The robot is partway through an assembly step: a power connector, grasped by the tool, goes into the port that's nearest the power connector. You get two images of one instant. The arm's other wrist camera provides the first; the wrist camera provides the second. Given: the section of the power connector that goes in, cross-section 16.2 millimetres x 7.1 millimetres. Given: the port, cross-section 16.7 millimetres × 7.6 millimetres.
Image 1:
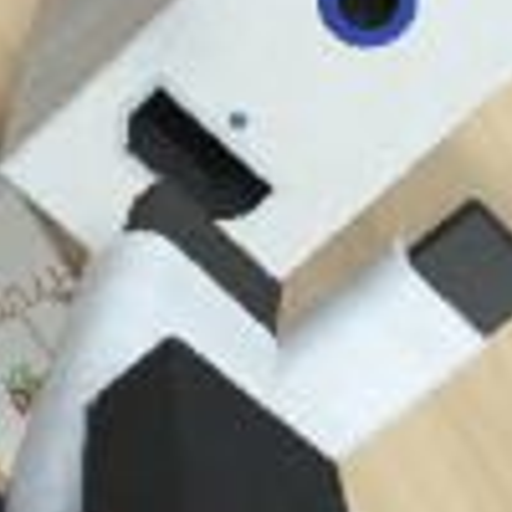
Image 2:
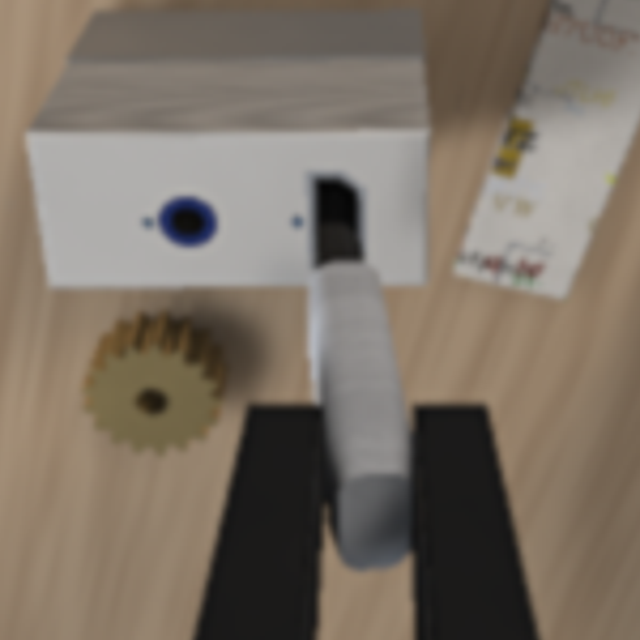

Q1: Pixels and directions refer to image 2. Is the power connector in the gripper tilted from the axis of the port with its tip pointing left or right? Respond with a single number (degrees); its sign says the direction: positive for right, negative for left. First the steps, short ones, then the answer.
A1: Tip at (337, 266)
30 mm back along its center line: (357, 403)
If it were straight, that would be at (331, 397)
The difference has a component of 26.7 px right
At about 7.67 px/mm, that's 26.7 / 7.67 = 3.5 mm
Its tail end leans asin(3.5 / 30) = 7° that way, so its tip points left
So: -7
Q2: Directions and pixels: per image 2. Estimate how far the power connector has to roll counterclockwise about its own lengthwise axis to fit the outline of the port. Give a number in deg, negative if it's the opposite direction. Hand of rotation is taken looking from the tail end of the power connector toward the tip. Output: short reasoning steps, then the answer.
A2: Across its tip, its midline runs from (314, 267) to (360, 264)
Matched to the port, that would run from (314, 268) to (360, 264)
So it's rolled about 1° clockwise
So: 1
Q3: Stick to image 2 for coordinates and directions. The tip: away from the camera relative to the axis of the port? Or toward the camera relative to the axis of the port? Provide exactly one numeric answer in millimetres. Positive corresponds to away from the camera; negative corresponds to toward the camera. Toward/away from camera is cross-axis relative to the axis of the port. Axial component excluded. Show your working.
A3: Image 2: tip at (337, 266), port at (337, 220)
Image 1: tip at (198, 249), port at (192, 162)
Let g be the gap along the axis, d the offset away from image 2's camera, and s the offset to the right in image 2
s ≈ 0.4 mm
In image 2 it looks 6.9 mm out along the axis: 0.53 g + 0.85 d = 6.9
In image 1 it looks 8.3 mm out along the axis: 0.43 g - 0.64 d + 0.64 s = 8.3
Solving: g = 16.0 mm, d = -1.8 mm
So: -1.8
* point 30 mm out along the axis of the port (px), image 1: (184, 308)
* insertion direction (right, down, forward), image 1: [0.05, -0.31, 0.95]
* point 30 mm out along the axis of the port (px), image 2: (331, 332)
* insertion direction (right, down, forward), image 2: [-0.01, -0.43, 0.90]
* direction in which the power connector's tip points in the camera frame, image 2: [-0.12, -0.46, 0.88]
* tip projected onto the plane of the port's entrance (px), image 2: (339, 211)
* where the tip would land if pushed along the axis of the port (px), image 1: (201, 176)
